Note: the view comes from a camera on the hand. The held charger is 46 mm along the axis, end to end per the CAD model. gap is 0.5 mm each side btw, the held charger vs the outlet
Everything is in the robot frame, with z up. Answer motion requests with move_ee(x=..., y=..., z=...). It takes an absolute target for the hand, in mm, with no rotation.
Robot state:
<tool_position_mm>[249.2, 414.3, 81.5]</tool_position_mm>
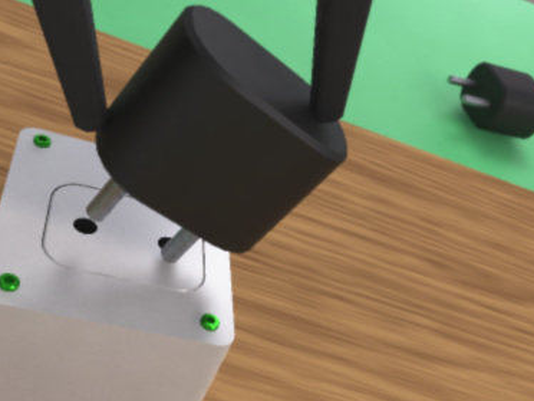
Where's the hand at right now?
[249.2, 414.3, 81.5]

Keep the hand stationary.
move_ee(x=249.2, y=414.3, z=81.5)
